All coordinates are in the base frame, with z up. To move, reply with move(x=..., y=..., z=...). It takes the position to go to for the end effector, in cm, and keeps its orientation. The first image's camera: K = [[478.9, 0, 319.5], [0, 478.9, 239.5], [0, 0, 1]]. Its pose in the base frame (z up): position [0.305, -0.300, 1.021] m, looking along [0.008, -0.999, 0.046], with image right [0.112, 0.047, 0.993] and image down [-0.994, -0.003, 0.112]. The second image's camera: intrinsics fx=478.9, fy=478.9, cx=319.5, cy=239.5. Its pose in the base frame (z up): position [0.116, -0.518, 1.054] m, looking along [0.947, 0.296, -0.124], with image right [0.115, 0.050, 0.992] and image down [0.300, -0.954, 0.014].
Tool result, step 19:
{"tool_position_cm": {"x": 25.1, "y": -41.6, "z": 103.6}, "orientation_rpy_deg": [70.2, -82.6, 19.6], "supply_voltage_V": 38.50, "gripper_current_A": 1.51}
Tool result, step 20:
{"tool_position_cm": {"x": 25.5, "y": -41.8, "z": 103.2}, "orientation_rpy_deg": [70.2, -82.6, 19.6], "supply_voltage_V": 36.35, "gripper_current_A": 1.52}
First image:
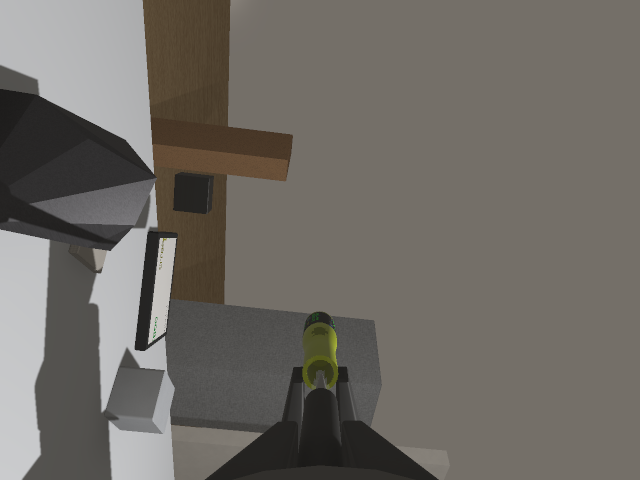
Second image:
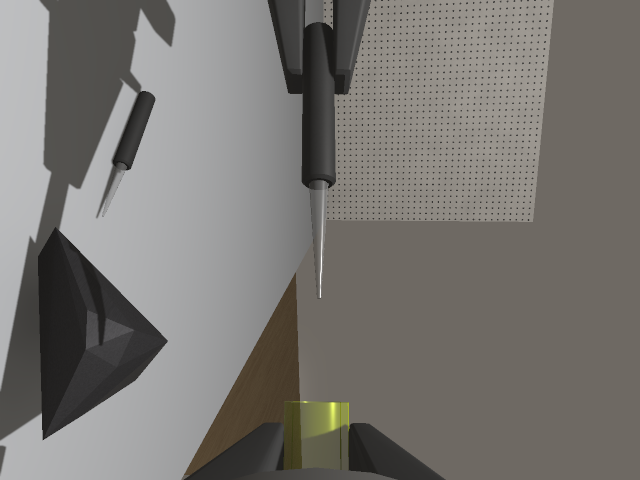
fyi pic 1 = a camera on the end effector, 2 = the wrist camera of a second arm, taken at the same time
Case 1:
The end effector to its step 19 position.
move(x=25.1, y=-41.6, z=103.6)
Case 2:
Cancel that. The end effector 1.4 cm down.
move(x=25.5, y=-41.8, z=101.8)
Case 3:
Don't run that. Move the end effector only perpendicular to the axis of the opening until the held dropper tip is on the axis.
move(x=24.8, y=-41.8, z=103.2)
